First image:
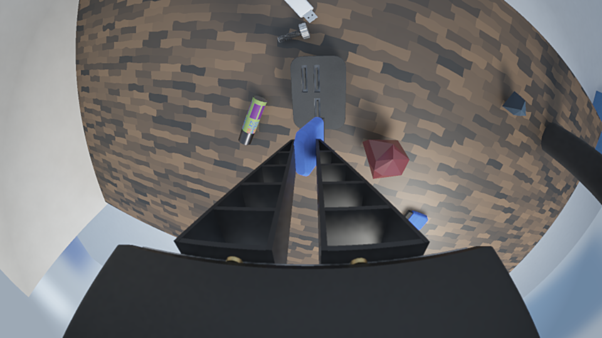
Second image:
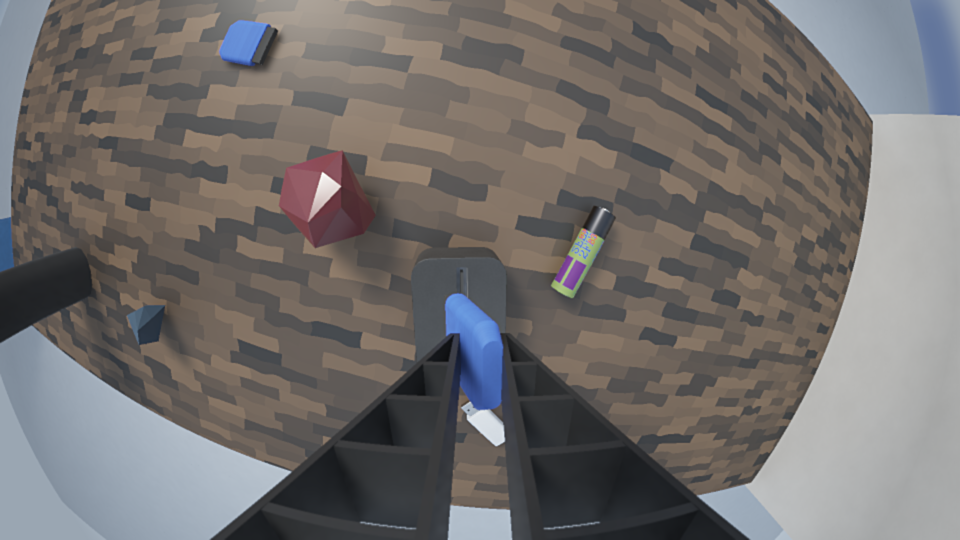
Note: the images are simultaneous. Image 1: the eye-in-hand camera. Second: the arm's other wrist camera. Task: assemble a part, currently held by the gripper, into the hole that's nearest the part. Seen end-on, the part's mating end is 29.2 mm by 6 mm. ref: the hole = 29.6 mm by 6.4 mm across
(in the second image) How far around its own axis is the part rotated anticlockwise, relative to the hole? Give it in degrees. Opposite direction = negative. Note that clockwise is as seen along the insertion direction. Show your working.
Across its tip, its midline runs from (445, 327) to (458, 325)
Matched to the hole, that would run from (445, 327) to (458, 325)
So it's rolled about 0°
Answer: 0
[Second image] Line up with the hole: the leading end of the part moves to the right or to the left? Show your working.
Tip at (451, 326), hole at (462, 291)
Gap along the axis ≈ 60.8 mm
Pushed straight in, it lands at (450, 286)
Its miss has a component of 11.4 px to the left
Scale that way ≈ 1.67 px/mm
Offset = 11.4 / 1.67 = 6.8 mm
Answer: Right
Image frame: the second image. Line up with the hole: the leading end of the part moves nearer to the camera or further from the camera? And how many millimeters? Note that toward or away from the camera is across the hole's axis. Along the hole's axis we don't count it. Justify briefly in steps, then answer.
The second image: tip at (451, 326), hole at (462, 291)
The first image: tip at (321, 134), hole at (317, 111)
Let g be the gap along the axis, d the offset away from the second image's camera, and s the offset to the right in the second image
s ≈ -6.8 mm
In the second image it looks 14.4 mm out along the axis: 0.3 g + 0.95 d + 0.05 s = 14.4
In the first image it looks 17.4 mm out along the axis: 0.26 g - 0.92 d + 0.3 s = 17.4
Solving: g = 61.2 mm, d = -3.8 mm
Answer: Further, 3.8 mm
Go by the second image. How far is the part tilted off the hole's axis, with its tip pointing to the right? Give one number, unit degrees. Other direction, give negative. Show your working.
Tip at (451, 326)
30 mm back along its center line: (475, 356)
If it were straight, that would be at (453, 360)
The difference has a component of 22.9 px to the right
At about 2.84 px/mm, that's 22.9 / 2.84 = 8.1 mm
Its back end leans asin(8.1 / 30) = 16° that way, so its tip points to the left
Answer: -16
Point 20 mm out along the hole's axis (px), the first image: (316, 116)
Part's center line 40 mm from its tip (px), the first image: (302, 154)
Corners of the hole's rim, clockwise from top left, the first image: (314, 98), (320, 98), (320, 124), (314, 124)
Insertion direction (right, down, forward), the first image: [0.13, -0.50, 0.86]
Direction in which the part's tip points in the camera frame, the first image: [0.39, -0.48, 0.78]
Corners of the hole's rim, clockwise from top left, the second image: (456, 267), (467, 267), (467, 314), (457, 314)
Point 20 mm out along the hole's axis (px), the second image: (463, 302)
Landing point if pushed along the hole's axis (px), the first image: (324, 114)
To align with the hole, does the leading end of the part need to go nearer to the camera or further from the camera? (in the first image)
Nearer
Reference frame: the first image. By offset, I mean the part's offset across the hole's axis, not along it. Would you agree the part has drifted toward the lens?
No
